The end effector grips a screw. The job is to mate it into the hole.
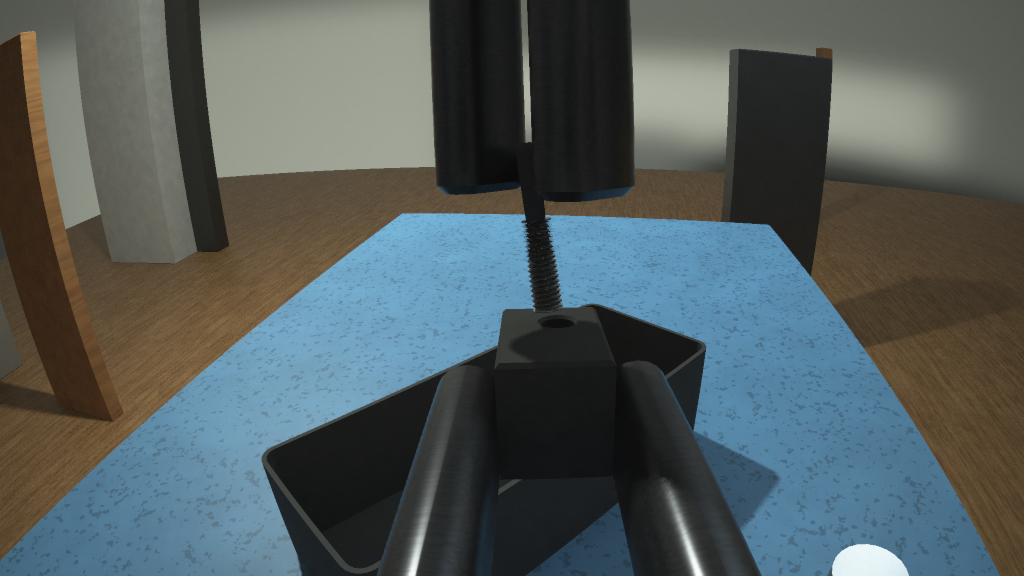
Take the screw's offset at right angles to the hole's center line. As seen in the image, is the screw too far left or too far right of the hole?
Too far left
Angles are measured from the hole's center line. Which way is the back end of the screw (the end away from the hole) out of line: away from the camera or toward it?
Away from the camera
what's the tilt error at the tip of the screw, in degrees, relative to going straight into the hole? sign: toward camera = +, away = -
+7°
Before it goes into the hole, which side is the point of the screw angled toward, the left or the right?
It's angled toward the right.
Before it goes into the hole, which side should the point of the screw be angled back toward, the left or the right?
It should be angled back toward the left.
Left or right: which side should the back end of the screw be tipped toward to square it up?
Right
